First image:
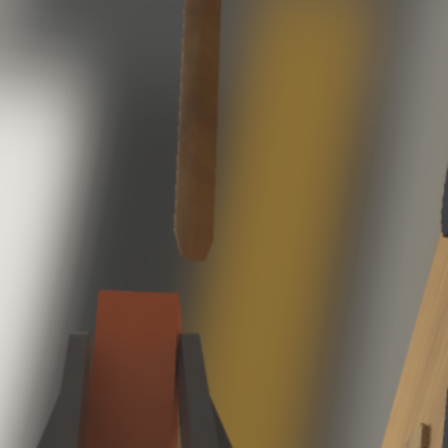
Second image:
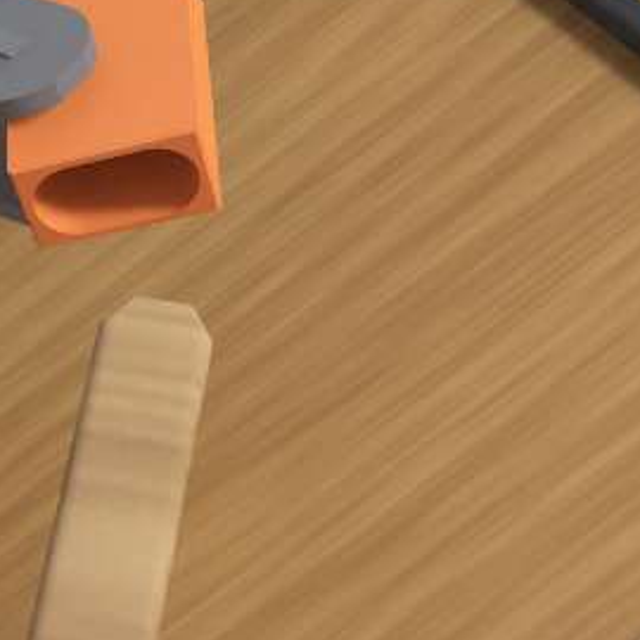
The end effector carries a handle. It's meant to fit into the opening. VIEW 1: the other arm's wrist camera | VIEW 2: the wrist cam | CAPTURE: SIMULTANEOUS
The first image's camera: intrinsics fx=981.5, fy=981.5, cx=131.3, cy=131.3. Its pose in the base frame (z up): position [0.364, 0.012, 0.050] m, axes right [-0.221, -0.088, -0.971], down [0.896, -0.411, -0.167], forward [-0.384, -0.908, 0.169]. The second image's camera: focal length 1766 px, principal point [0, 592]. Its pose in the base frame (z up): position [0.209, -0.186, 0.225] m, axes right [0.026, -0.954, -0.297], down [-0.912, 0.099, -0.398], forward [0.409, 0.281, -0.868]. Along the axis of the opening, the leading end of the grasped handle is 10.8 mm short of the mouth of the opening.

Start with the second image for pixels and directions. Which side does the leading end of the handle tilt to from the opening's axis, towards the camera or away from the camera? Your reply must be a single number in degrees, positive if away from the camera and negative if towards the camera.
-3

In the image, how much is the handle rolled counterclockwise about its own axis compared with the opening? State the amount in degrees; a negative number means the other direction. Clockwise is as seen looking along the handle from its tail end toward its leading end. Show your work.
Across its leading end, its midline runs from [127, 301] to [195, 312]
Matched to the opening, that would run from [128, 308] to [194, 305]
So it's rolled about 18° clockwise
Final answer: -18

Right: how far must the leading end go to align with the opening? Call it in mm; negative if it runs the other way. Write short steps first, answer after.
Leading end at [161, 307], opening at [116, 192]
Gap along the axis ≈ 10.8 mm
Pushed straight in, it lands at [156, 236]
Its miss has a component of 38.4 px right
Scale that way ≈ 9.01 px/mm
Offset = 38.4 / 9.01 = 4.3 mm
Final answer: -4.3

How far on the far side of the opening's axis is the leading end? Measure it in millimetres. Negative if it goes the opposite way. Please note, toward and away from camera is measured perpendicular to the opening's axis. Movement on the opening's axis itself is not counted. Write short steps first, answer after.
The second image: leading end at [161, 307], opening at [116, 192]
The first image: leading end at [193, 258], opening at [143, 312]
Let g be the gap along the axis, d the offset away from the second image's camera, and s the offset to the right in the second image
s ≈ 4.3 mm
In the second image it looks 12.5 mm out along the axis: 0.69 g + 0.73 d - 0.01 s = 12.5
In the first image it looks 8.0 mm across the axis (right is positive): 0.96 d + 0.28 s = 8.0
Solving: g = 10.7 mm, d = 7.1 mm
Final answer: 7.1

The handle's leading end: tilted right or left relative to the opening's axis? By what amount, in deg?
right, 12°

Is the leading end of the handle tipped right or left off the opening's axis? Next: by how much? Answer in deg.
right, 12°

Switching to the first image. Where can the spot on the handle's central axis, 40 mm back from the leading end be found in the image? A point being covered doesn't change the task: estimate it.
[201, 40]

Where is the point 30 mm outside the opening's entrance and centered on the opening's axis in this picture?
[153, 150]

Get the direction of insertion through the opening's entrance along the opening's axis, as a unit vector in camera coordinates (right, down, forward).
[-0.07, 0.88, -0.47]

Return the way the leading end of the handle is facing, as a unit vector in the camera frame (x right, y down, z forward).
[-0.06, 0.96, -0.27]

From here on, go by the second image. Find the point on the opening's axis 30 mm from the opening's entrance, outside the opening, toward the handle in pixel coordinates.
[125, 402]

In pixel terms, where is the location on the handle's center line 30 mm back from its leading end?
[114, 534]

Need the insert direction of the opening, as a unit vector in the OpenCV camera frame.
[0.00, -0.83, 0.56]

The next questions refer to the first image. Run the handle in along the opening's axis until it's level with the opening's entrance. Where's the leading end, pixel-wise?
[190, 319]

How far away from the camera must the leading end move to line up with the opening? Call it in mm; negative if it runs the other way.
-2.3

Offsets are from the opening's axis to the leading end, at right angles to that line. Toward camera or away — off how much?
2.3 mm away from the camera.
